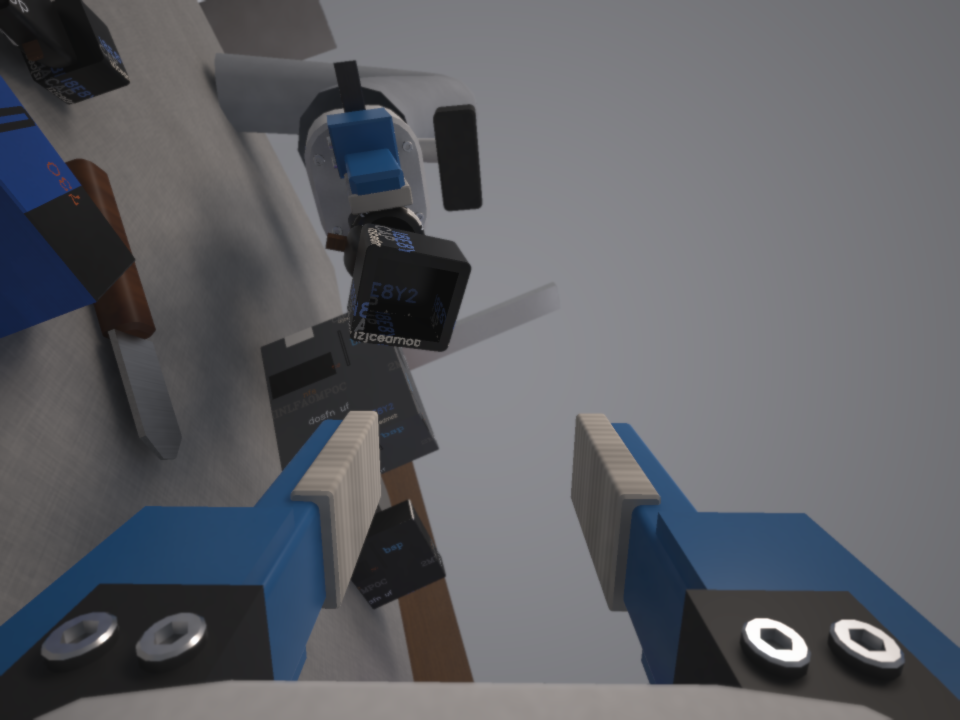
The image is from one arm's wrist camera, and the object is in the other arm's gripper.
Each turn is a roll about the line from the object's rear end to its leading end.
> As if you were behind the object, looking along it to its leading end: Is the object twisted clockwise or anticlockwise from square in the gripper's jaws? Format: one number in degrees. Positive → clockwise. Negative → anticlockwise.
-22.7
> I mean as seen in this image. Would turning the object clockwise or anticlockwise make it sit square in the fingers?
Anticlockwise
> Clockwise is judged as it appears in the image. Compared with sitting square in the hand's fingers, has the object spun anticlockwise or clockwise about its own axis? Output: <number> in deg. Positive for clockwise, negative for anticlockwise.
22.7
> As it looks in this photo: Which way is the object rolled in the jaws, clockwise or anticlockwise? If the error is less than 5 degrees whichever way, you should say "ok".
Clockwise
